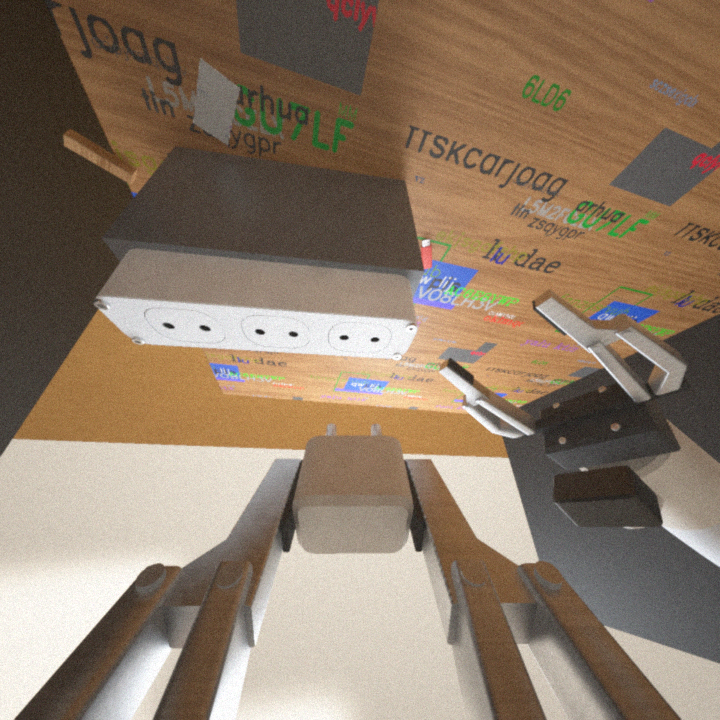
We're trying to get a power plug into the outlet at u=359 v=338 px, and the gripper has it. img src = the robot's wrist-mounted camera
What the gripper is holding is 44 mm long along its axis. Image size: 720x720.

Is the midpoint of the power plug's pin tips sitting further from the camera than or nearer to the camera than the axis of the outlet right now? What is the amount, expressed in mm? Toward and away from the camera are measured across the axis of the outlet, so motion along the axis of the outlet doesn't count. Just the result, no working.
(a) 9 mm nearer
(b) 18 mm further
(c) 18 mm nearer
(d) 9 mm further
c
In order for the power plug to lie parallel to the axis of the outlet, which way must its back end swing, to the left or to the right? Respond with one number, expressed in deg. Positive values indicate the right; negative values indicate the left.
0
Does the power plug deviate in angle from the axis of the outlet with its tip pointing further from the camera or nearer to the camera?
further
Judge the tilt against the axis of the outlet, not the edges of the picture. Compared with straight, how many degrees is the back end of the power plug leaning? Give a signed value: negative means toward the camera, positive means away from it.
-32°
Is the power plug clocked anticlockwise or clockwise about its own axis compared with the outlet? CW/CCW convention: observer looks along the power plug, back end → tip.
anticlockwise
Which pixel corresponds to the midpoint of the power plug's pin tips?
(354, 426)
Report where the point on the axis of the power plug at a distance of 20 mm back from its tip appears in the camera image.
(353, 464)
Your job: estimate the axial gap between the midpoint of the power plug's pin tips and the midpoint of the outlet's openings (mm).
60 mm
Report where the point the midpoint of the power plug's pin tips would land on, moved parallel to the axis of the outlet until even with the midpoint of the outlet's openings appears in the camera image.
(353, 319)
